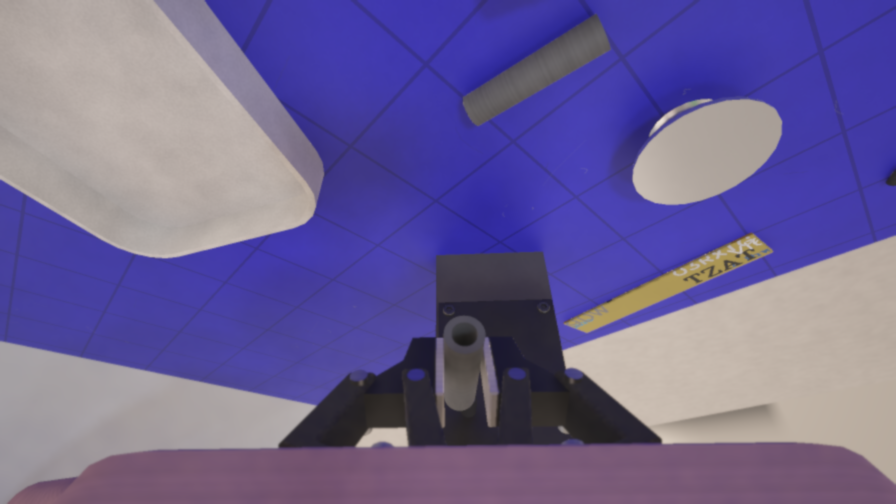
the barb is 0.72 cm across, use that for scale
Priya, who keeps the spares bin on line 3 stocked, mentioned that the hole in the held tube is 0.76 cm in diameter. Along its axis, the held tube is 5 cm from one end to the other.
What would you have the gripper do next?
Tilt the held tube's rear end 2.6° left and 2.2° closer to the camera, pivoting on its leading end. Shift the held tube 3.5 mm right and 1.8 mm farther from the camera. Then slide it straight on.
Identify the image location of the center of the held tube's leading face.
[459, 394]
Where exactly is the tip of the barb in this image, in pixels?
[468, 398]
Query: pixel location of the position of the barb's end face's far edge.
[468, 391]
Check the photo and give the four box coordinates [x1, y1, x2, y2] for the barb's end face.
[461, 391, 475, 405]
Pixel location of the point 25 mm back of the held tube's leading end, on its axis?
[461, 369]
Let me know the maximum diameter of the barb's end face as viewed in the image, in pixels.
14
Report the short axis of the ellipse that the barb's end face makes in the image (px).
14
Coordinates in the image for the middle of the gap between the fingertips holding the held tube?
[462, 352]
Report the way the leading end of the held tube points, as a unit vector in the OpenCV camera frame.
[-0.01, 0.63, 0.78]
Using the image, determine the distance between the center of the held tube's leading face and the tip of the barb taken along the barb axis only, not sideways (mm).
10.9
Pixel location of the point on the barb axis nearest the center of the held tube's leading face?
[468, 390]
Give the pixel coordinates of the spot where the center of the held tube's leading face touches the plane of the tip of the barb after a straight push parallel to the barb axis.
[459, 403]
